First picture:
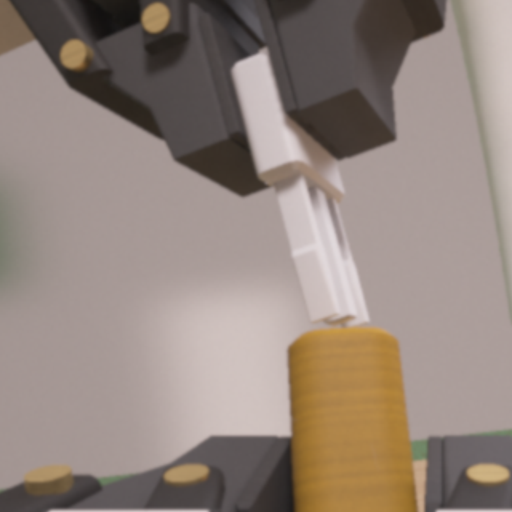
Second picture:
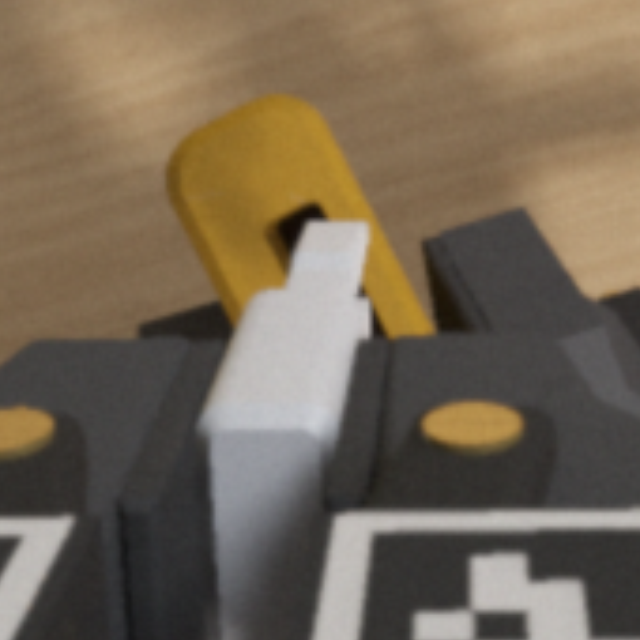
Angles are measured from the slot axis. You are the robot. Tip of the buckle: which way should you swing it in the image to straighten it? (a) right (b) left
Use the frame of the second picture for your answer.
b
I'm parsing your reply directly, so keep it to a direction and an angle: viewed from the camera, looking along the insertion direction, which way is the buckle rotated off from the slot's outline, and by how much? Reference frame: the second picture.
clockwise 26.0°
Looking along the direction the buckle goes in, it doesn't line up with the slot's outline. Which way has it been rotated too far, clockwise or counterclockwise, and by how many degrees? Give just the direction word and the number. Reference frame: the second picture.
clockwise 26.0
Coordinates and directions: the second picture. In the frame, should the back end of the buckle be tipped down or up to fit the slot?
up
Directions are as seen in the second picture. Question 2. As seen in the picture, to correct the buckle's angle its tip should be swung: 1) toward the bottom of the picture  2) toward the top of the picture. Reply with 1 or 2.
1
